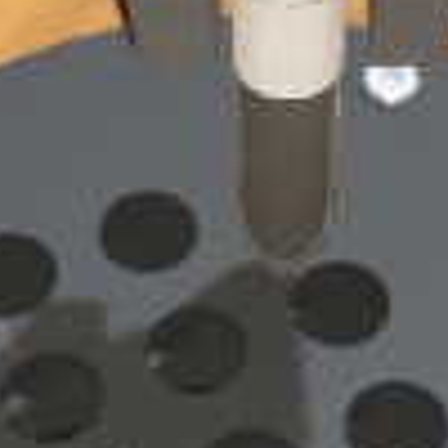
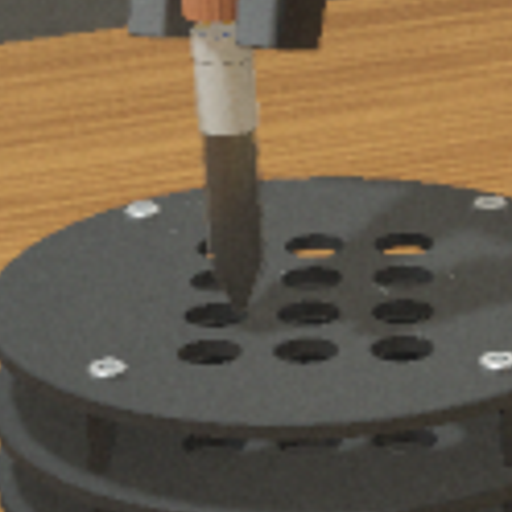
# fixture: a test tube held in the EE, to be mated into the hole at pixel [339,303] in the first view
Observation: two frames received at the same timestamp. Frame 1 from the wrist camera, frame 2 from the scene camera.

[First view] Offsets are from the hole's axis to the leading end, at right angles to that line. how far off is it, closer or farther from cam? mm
farther, 2.4 mm
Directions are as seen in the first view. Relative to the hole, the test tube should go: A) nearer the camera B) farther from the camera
A
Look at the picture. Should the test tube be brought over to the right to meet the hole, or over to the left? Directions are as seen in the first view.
right
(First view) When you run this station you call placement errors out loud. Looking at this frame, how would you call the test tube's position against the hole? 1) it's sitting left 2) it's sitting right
1
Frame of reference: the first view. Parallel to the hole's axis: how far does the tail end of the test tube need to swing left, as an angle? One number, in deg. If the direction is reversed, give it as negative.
1.0
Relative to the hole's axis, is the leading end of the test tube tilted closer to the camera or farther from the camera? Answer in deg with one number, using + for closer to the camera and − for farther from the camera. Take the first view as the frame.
1.1
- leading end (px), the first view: (282, 269)
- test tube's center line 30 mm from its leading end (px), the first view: (287, 77)
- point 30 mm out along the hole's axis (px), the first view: (347, 122)
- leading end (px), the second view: (241, 311)
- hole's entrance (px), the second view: (215, 315)
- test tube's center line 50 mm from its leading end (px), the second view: (221, 23)
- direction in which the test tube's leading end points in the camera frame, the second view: [0.04, 0.93, 0.37]
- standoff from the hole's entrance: 2.4 mm
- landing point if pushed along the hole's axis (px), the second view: (241, 325)
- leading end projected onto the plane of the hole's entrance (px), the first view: (282, 282)
